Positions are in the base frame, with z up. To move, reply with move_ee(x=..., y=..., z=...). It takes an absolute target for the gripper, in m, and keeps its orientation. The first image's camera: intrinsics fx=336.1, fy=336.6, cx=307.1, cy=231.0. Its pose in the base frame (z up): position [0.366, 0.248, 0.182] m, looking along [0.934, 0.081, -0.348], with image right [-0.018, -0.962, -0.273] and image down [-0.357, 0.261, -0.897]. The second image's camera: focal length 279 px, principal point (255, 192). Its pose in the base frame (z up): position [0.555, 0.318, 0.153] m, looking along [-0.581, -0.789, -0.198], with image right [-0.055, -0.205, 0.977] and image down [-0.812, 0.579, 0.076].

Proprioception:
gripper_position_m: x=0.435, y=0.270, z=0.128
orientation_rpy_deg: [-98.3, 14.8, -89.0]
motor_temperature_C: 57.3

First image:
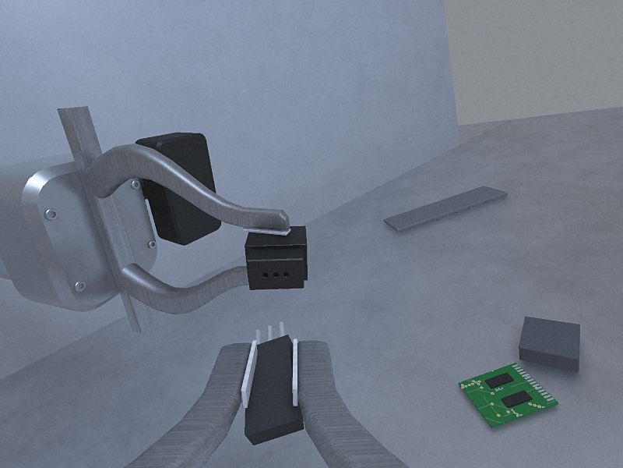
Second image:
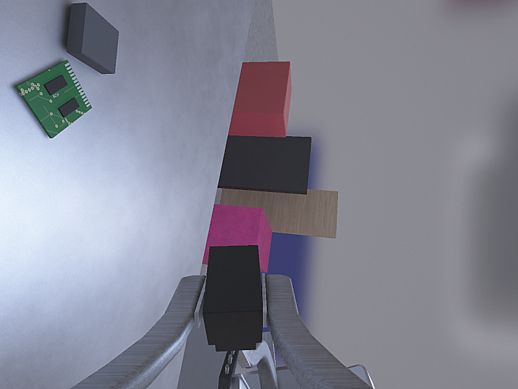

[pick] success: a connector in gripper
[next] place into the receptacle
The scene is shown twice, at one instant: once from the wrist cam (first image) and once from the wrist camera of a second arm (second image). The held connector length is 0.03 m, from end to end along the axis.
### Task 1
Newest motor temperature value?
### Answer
57.3 C
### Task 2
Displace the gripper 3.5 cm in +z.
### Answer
move_ee(x=0.435, y=0.270, z=0.163)
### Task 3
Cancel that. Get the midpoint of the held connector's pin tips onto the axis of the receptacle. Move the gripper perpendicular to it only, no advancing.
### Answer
move_ee(x=0.435, y=0.268, z=0.131)
